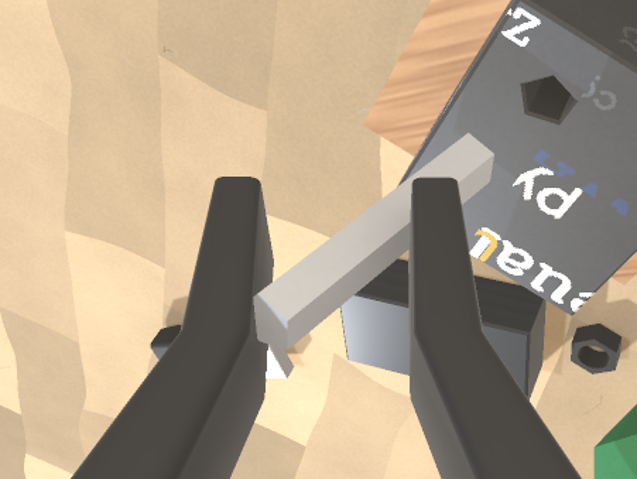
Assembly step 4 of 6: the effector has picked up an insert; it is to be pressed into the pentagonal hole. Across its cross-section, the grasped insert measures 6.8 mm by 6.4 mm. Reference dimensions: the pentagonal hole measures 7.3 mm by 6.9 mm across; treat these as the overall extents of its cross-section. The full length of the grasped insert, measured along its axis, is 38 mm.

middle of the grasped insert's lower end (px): [472, 158]
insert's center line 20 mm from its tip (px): [374, 236]
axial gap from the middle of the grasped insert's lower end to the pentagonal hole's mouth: 19 mm
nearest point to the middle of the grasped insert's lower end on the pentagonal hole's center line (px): [506, 186]
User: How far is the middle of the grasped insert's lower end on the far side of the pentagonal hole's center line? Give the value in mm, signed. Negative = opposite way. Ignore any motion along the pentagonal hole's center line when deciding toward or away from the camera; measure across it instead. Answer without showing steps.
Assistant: -2
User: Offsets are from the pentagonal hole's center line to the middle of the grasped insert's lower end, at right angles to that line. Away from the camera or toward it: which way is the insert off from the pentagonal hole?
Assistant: toward
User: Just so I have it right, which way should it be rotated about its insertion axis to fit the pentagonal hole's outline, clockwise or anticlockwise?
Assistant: Clockwise
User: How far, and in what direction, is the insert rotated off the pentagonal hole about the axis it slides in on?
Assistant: 22.4 degrees counterclockwise
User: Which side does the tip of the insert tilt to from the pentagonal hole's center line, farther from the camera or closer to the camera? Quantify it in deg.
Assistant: 0.6 degrees farther
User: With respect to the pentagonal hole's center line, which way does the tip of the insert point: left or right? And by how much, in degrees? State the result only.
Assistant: 16.6 degrees right
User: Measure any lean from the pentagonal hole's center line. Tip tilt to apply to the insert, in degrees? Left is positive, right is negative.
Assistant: +16.6°
